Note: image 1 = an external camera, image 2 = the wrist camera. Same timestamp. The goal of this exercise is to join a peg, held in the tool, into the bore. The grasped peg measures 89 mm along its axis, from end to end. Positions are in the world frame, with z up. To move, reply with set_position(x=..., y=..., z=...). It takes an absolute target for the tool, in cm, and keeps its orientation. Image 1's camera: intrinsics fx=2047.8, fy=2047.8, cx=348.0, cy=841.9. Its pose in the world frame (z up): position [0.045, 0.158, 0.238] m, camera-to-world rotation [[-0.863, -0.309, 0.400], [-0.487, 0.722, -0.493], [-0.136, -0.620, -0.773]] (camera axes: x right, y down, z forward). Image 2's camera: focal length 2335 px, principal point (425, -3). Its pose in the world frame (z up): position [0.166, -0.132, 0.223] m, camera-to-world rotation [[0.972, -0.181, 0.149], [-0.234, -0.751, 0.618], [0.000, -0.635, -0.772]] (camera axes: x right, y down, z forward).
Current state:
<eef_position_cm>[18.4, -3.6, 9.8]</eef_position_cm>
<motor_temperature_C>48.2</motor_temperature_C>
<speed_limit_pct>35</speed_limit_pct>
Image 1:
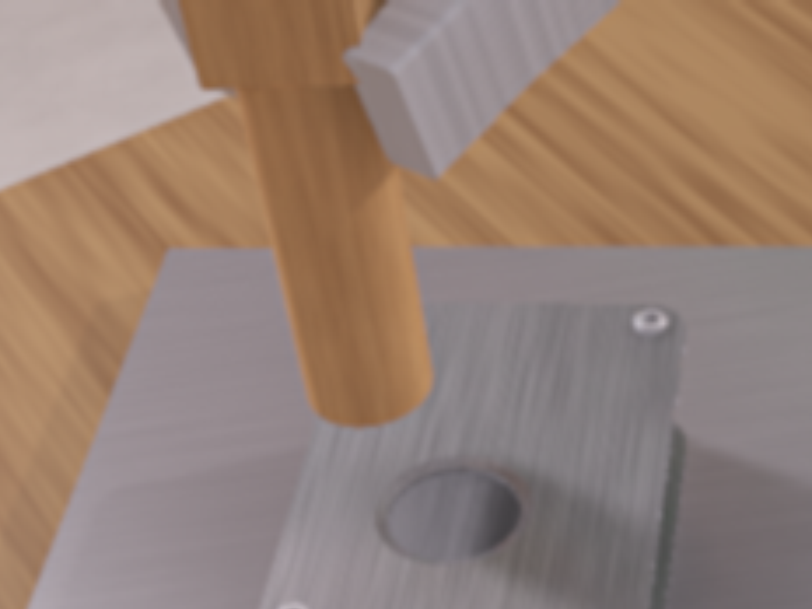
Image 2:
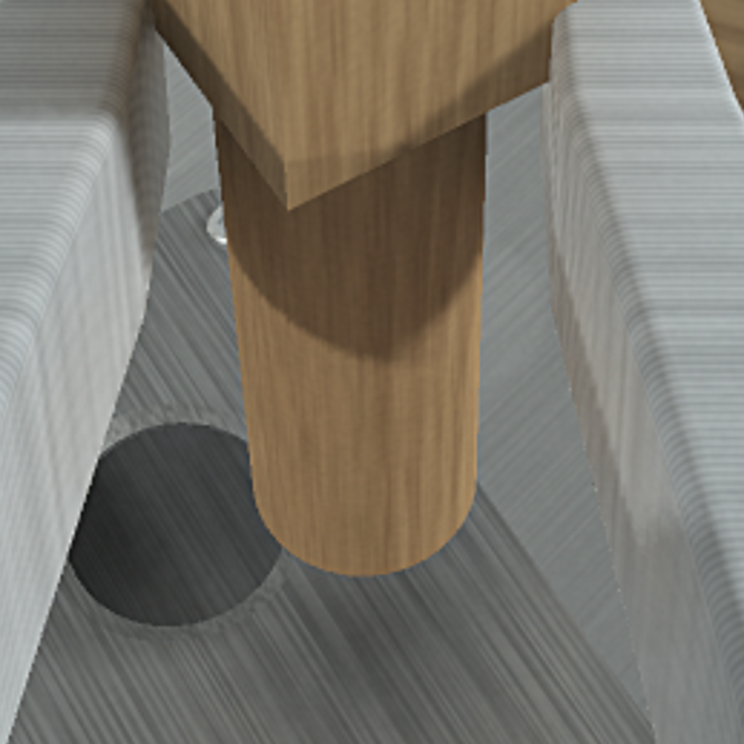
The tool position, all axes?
[18.4, -3.6, 9.8]
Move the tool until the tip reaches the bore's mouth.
set_position(x=16.8, y=-2.9, z=8.4)
